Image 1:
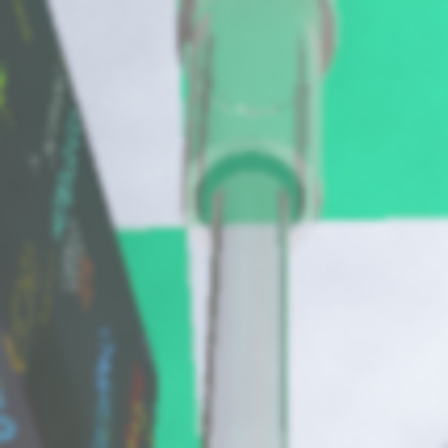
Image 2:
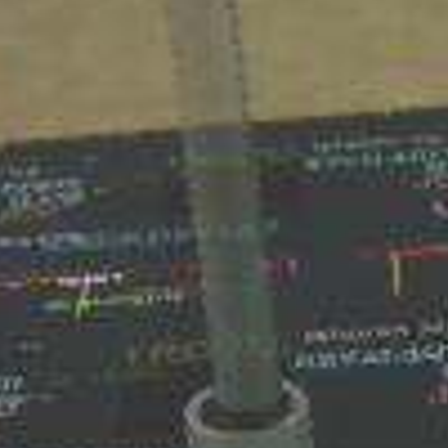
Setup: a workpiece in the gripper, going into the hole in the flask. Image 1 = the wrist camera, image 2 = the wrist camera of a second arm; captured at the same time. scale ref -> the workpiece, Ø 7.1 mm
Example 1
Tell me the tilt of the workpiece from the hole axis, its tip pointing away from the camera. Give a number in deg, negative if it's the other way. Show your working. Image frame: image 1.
If it were straight, the workpiece would be seen about 30° from end-on
It's seen about 30° from end-on
Its rear end leans 30 - 30 = 0°
So: 0

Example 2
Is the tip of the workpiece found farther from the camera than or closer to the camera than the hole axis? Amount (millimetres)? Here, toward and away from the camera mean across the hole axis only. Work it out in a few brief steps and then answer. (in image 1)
Image 1: tip at x=251, y=205, hole at x=250, y=201
Image 2: tip at x=250, y=393, hole at x=246, y=407
Let g be the gap along the axis, d the offset away from image 1's camera, and s the offset to the right in image 1
s ≈ 0.1 mm
In image 1 it looks 0.3 mm out along the axis: 0.49 g + 0.87 d = 0.3
In image 2 it looks 1.5 mm out along the axis: 0.87 g + 0.17 d - 0.46 s = 1.5
Solving: g = 1.9 mm, d = -0.7 mm
So: closer, 0.7 mm
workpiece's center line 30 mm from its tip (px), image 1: x=246, y=390
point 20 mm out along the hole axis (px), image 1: x=246, y=318
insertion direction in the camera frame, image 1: [0.05, -0.68, 0.73]
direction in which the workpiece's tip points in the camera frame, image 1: [0.04, -0.68, 0.73]
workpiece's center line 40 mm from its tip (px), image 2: x=205, y=39
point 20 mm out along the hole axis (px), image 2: x=224, y=240
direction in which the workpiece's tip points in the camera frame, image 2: [0.10, 0.88, 0.46]
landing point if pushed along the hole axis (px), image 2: x=252, y=408
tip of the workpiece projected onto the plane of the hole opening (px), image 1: x=251, y=194
